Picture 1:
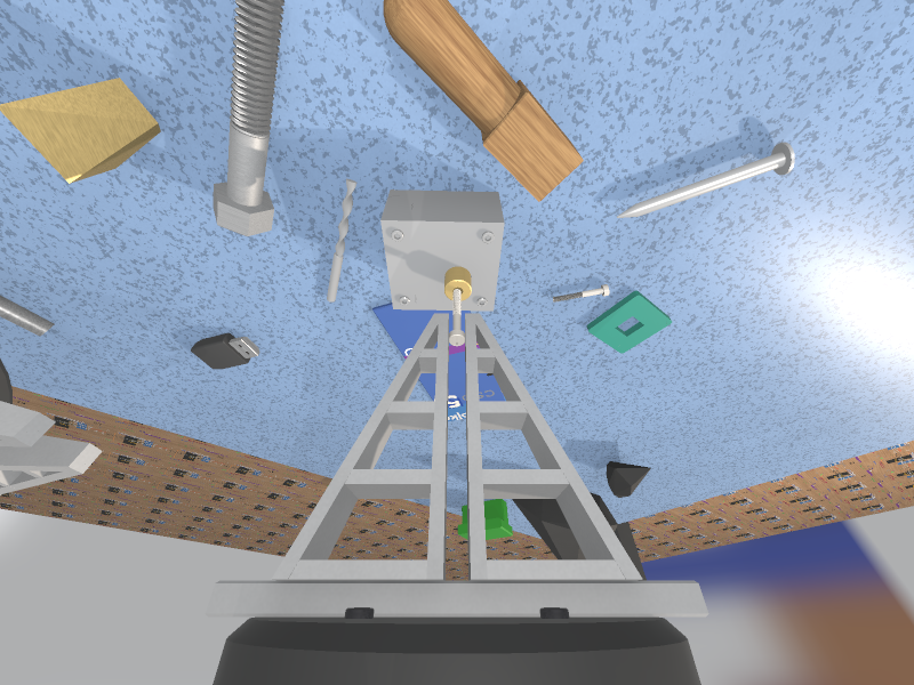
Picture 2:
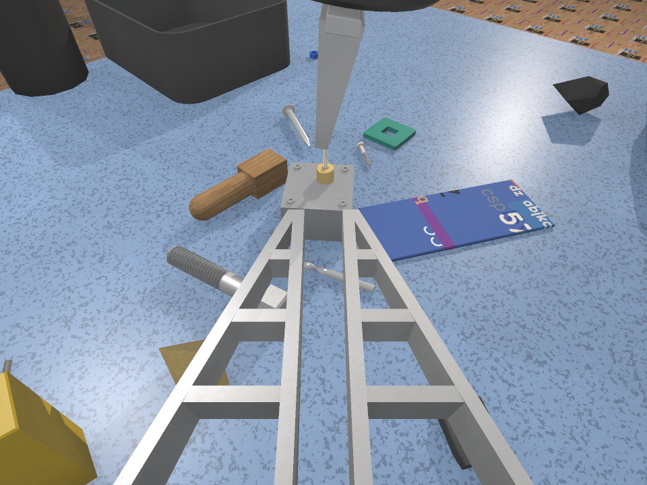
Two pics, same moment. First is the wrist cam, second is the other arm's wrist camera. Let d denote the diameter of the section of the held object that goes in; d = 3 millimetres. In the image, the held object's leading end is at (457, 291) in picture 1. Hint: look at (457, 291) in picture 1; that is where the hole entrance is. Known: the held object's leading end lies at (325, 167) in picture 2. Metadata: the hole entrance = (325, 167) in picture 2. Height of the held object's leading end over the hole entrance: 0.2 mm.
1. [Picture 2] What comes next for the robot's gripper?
It's lined up and straight, so push it straight in.
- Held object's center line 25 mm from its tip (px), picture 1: (457, 337)
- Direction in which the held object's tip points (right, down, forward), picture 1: [0.00, -0.72, 0.70]
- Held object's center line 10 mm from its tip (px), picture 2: (325, 153)
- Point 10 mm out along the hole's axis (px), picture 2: (325, 153)
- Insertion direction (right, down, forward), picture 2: [0.00, 0.68, 0.73]
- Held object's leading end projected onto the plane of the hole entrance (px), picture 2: (325, 167)
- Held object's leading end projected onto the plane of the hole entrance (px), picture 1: (457, 291)
